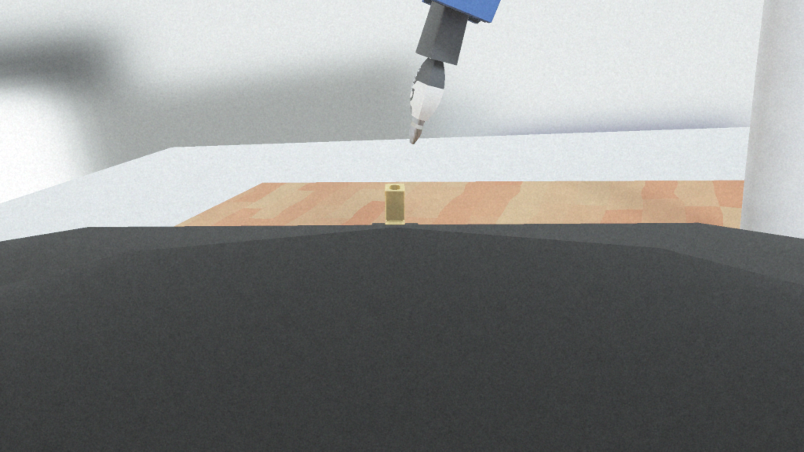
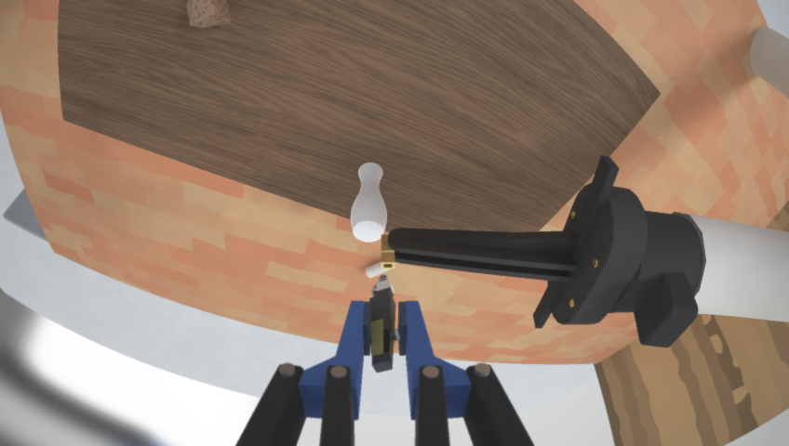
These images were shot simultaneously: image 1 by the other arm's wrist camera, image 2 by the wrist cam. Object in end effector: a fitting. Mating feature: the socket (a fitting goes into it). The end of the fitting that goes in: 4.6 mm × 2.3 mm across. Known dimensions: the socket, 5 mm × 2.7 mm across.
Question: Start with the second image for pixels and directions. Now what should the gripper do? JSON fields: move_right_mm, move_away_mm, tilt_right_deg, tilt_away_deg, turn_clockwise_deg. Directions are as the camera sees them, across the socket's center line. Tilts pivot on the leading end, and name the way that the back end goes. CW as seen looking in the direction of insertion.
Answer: {"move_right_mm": 2.6, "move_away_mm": 4.6, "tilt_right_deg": 0, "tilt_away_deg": 16, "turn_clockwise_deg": 20}

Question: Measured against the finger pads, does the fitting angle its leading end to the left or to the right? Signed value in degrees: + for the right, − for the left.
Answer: 0

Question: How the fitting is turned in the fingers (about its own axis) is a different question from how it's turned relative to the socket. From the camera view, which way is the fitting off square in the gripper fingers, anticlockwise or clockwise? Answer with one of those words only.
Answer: anticlockwise

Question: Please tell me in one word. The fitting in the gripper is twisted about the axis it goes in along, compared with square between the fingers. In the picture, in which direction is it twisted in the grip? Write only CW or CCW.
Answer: CCW

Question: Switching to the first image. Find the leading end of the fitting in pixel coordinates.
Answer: (411, 143)

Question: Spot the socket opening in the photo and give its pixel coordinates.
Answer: (394, 187)

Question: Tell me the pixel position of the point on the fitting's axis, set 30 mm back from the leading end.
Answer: (444, 26)

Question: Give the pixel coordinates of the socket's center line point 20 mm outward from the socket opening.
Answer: (394, 110)

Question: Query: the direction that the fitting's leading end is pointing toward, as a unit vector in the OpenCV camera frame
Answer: [-0.27, 0.91, 0.31]

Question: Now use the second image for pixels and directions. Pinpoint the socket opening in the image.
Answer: (387, 265)

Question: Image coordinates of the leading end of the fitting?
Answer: (383, 275)

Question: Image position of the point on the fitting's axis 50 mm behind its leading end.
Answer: (382, 345)

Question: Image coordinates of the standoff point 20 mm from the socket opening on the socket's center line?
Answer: (388, 294)

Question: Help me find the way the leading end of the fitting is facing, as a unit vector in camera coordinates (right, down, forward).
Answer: [0.00, -0.37, 0.93]

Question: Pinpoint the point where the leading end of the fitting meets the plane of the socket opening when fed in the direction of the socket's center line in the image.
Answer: (383, 259)

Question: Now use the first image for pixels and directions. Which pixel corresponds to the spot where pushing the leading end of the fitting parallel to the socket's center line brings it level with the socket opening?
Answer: (411, 184)

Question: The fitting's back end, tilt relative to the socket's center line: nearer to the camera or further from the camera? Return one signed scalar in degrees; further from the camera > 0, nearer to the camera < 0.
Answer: 0

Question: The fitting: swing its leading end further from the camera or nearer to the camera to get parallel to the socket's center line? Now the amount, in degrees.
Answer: 0°
